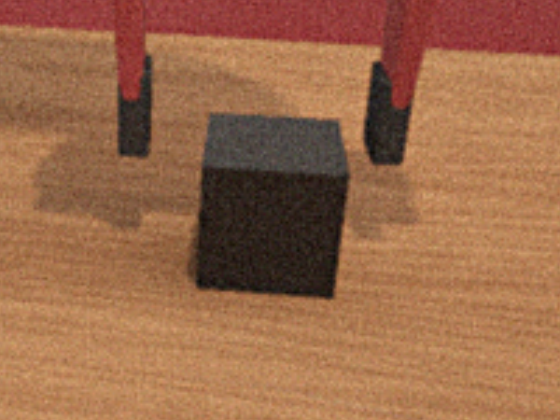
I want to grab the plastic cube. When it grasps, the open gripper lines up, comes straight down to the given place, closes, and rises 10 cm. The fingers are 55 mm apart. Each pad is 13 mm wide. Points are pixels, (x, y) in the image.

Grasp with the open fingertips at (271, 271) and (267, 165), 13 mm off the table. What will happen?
It's held firmly, and lifts cleanly.
